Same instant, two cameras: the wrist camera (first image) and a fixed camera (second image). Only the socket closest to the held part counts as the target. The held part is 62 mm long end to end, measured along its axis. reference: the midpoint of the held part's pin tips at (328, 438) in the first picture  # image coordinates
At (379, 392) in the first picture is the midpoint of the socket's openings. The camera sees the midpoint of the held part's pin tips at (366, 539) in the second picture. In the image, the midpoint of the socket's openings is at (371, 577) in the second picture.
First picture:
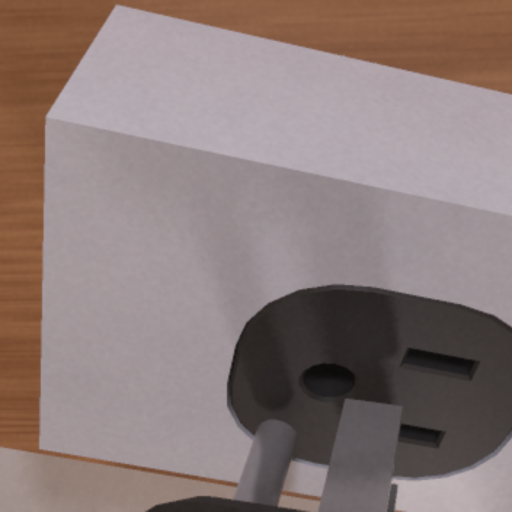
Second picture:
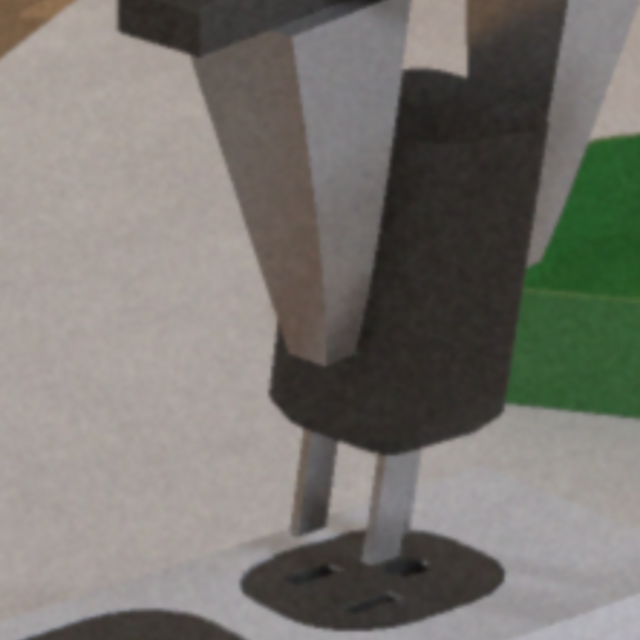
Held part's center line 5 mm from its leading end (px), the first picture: (319, 474)
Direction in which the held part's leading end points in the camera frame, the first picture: [0.17, -0.49, 0.85]
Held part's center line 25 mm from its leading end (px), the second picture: (391, 365)
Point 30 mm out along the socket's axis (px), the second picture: (366, 367)
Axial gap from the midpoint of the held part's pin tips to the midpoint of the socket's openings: 2 mm
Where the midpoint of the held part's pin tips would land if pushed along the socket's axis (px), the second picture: (367, 555)
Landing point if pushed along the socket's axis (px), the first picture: (329, 420)
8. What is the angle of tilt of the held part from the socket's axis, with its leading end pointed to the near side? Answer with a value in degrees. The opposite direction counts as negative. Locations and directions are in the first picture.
-5
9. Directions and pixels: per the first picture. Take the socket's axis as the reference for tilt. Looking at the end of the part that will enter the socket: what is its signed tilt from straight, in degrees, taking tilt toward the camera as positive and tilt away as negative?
-5°
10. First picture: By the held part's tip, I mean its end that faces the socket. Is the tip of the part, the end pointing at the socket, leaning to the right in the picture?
Yes
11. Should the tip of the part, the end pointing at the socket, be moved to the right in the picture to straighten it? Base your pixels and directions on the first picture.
No
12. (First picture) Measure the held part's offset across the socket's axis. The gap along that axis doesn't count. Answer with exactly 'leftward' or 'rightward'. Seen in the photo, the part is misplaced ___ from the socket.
leftward
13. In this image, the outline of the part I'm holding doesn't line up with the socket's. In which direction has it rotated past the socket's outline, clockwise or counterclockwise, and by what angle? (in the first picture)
Counterclockwise, 13°.
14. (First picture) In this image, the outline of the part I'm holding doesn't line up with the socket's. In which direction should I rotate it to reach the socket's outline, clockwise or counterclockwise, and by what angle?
Clockwise, 13°.
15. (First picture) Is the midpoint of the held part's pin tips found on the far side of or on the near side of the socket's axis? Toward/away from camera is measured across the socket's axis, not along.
Far side
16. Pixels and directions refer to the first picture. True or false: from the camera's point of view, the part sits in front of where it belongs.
False
